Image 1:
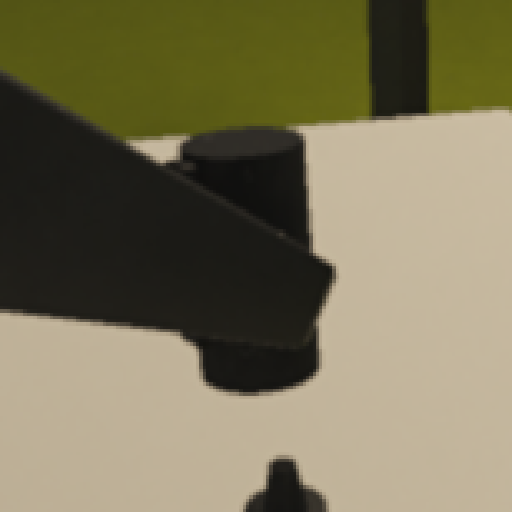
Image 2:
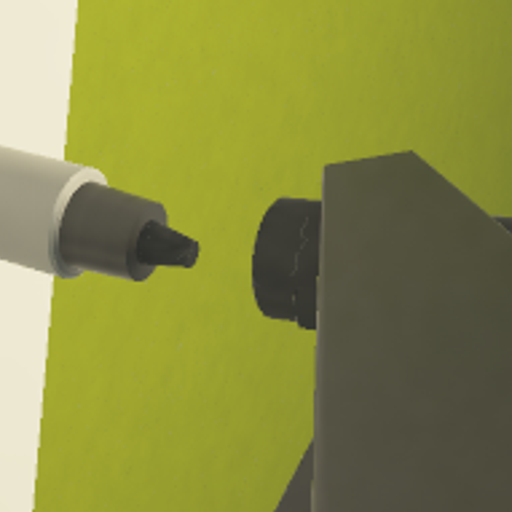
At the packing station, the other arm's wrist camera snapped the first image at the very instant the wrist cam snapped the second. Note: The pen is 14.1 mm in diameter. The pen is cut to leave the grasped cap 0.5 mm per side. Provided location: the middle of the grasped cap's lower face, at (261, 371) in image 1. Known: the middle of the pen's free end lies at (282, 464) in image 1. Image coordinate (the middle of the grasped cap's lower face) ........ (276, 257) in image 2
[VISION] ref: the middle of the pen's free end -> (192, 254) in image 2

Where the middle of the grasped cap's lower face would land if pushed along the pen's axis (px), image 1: (267, 453)

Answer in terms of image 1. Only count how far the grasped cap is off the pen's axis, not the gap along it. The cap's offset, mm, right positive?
-2.1 mm
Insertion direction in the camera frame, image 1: [0.02, 0.90, 0.45]
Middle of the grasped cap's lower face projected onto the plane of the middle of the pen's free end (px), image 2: (189, 234)
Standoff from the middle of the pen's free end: 14.3 mm

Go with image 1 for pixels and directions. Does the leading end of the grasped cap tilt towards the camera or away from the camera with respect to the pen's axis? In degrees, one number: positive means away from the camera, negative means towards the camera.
-8

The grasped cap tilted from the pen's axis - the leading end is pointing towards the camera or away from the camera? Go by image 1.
Towards
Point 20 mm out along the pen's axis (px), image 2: (314, 287)
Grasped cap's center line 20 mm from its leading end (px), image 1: (249, 240)
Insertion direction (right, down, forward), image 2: [-0.85, -0.25, 0.47]
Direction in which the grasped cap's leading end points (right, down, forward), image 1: [0.05, 0.95, 0.32]

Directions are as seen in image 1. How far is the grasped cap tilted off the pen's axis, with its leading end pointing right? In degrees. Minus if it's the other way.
+1

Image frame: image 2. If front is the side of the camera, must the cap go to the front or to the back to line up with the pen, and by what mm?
To the back, 2.9 mm.

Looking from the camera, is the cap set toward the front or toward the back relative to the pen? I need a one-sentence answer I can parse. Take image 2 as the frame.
It is set toward the front.
